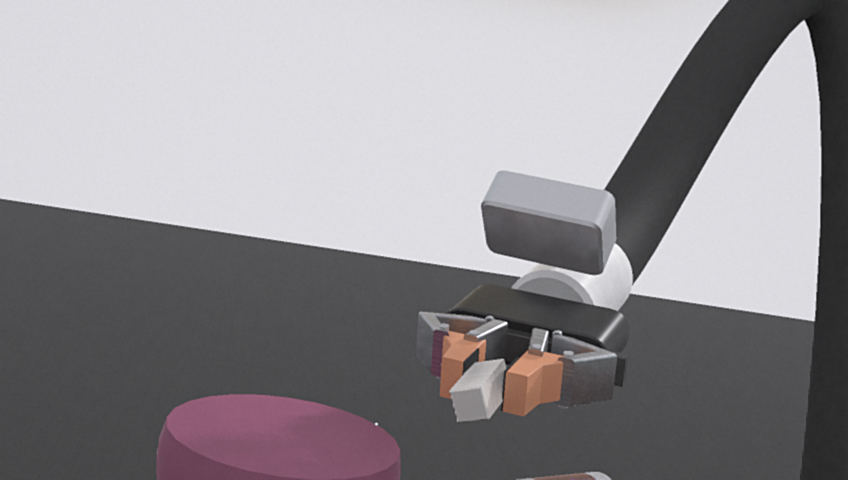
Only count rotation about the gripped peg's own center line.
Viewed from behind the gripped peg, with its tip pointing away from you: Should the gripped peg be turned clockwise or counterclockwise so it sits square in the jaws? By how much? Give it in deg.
counterclockwise, 19.5 deg

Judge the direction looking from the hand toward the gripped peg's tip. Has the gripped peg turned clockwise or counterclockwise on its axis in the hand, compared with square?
clockwise

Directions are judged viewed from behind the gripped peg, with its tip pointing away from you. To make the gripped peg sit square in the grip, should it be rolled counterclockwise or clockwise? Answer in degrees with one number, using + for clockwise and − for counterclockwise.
-19.5
